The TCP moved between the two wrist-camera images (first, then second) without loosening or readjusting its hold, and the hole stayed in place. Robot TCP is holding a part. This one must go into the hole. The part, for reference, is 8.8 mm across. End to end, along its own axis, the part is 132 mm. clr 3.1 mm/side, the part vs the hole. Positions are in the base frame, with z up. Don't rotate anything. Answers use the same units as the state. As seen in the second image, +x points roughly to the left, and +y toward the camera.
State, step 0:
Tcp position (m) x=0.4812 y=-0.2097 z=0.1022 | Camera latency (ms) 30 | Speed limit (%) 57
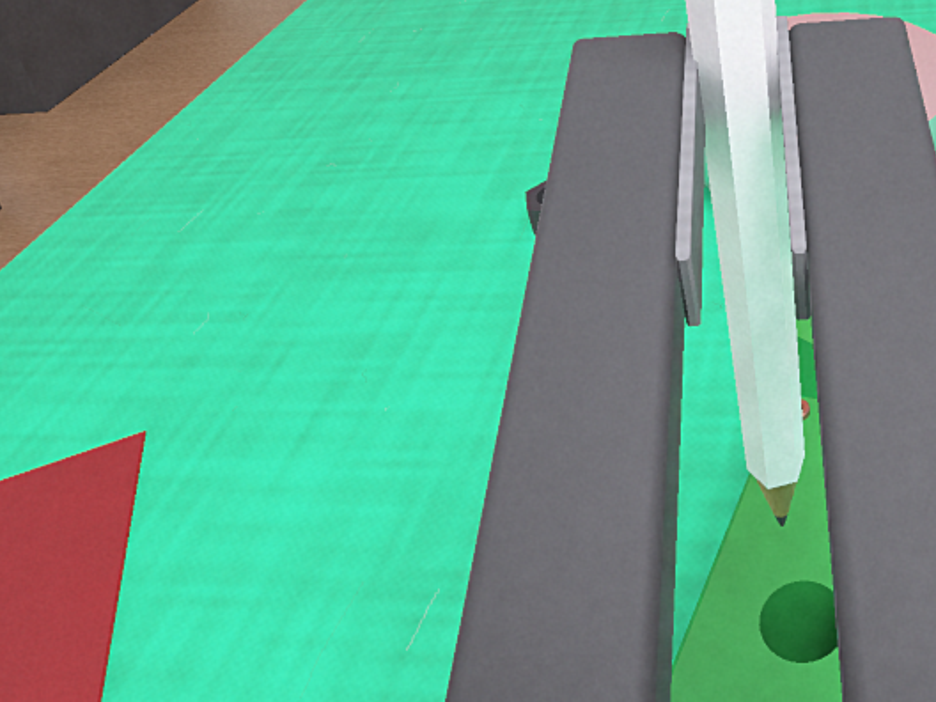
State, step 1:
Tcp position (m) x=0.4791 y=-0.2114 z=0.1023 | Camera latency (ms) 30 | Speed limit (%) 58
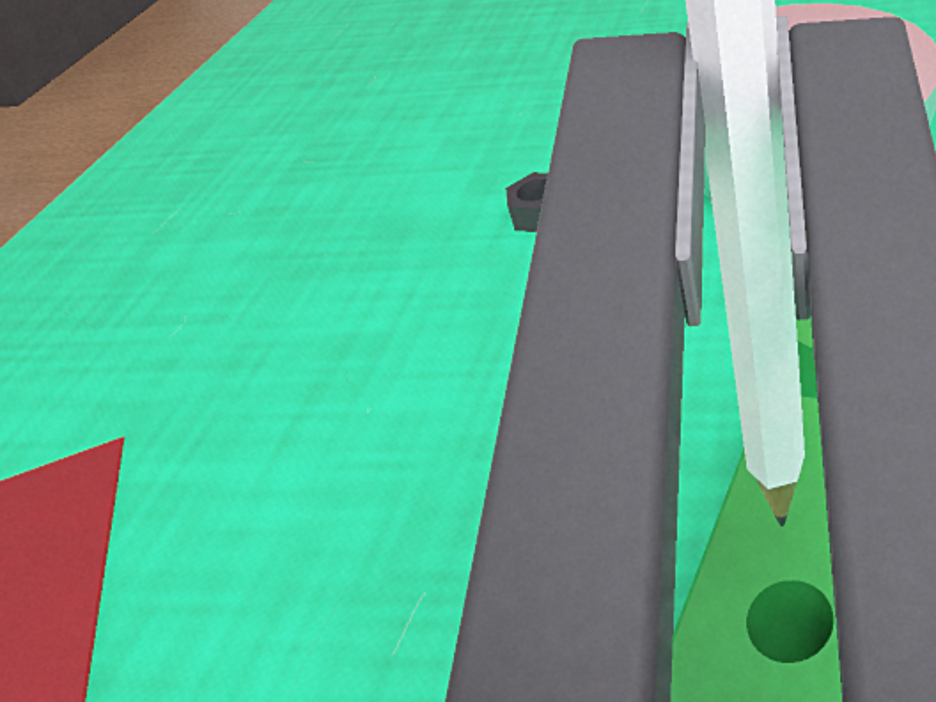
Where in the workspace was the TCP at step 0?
x=0.4812 y=-0.2097 z=0.1022

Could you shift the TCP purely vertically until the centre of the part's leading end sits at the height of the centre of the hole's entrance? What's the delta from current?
x=0.0000 y=0.0000 z=-0.0246

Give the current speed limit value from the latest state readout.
58%
